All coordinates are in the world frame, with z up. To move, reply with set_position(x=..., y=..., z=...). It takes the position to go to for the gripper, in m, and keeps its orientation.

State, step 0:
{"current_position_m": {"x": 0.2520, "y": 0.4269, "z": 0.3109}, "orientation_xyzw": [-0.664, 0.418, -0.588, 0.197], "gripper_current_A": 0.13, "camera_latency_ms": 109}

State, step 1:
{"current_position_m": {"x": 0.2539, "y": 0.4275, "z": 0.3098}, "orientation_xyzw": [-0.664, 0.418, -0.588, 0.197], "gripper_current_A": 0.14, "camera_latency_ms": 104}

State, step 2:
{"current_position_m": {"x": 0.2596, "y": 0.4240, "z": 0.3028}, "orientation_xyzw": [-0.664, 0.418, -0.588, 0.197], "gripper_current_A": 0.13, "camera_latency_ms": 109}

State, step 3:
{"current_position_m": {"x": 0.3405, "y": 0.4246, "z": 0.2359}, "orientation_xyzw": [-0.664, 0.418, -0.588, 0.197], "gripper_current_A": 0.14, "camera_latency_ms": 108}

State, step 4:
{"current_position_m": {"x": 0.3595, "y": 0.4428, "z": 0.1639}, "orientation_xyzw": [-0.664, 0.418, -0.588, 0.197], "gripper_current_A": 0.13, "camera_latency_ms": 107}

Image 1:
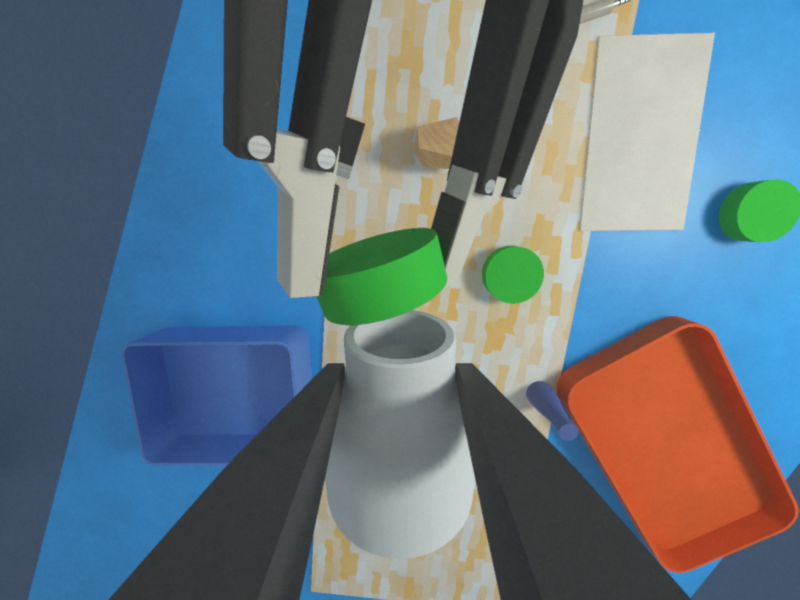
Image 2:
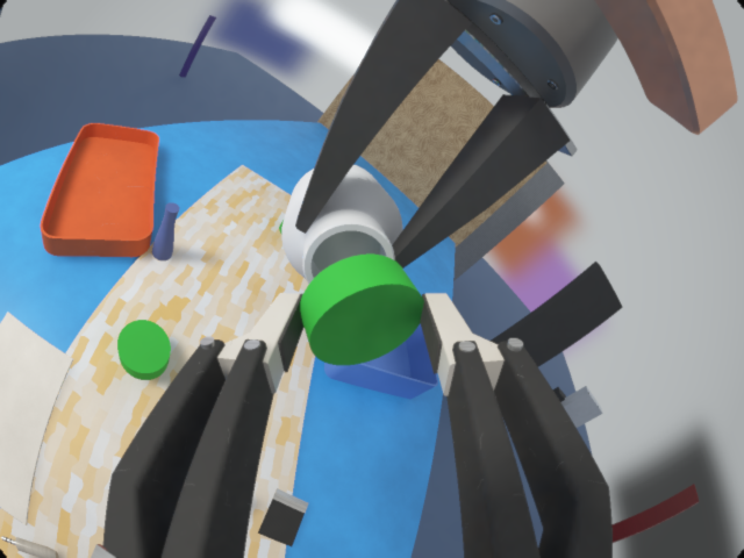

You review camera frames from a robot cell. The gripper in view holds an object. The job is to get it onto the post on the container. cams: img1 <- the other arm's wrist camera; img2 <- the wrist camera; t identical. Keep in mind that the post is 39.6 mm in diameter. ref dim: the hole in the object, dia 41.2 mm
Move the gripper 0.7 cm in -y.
set_position(x=0.3595, y=0.4358, z=0.1639)

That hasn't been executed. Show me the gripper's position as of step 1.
{"x": 0.2539, "y": 0.4275, "z": 0.3098}
